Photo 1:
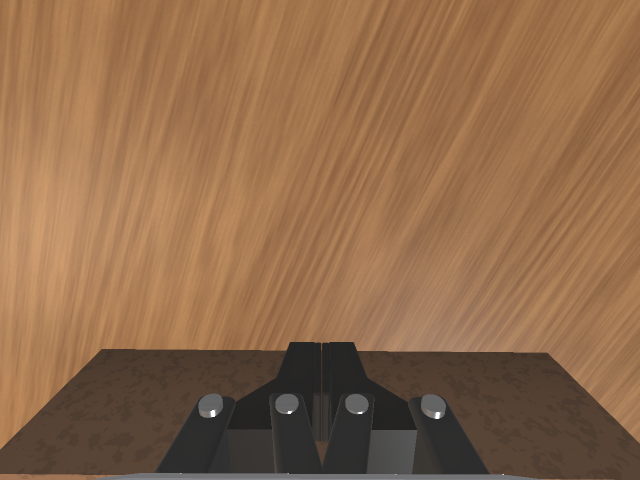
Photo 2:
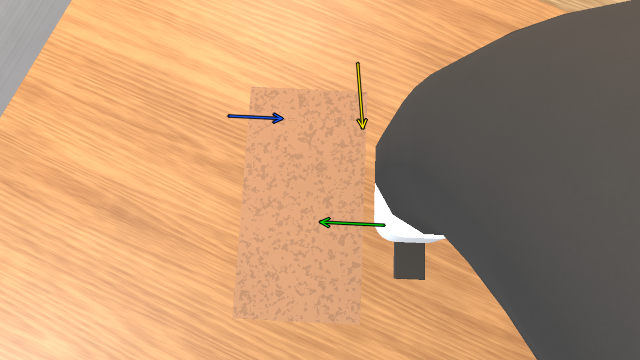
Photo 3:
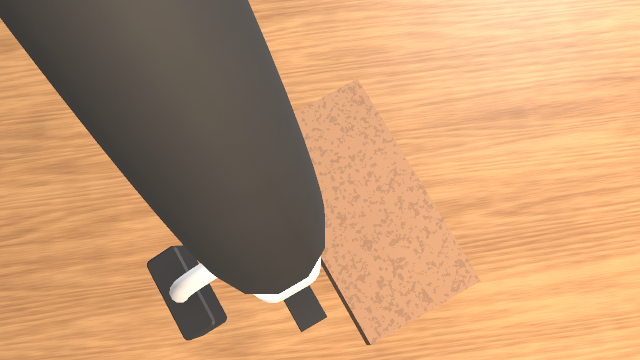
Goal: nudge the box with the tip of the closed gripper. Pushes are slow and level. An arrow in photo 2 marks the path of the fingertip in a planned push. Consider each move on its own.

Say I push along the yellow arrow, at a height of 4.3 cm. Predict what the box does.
It slides, and turns clockwise by about 10° (seen from above).

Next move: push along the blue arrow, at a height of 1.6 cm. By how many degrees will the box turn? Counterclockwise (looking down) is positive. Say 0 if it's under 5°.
-15
